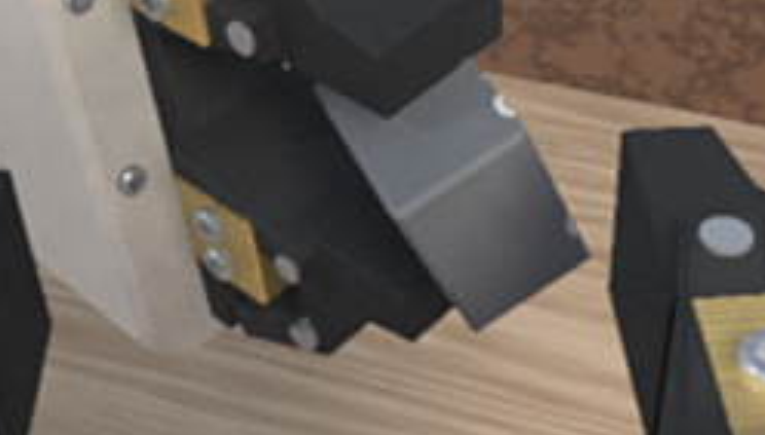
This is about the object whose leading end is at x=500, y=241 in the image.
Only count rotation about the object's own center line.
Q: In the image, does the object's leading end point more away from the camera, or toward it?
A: toward

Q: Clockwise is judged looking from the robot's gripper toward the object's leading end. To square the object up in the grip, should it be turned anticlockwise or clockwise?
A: anticlockwise

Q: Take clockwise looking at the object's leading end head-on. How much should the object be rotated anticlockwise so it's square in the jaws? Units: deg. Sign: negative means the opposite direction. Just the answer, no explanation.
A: -20
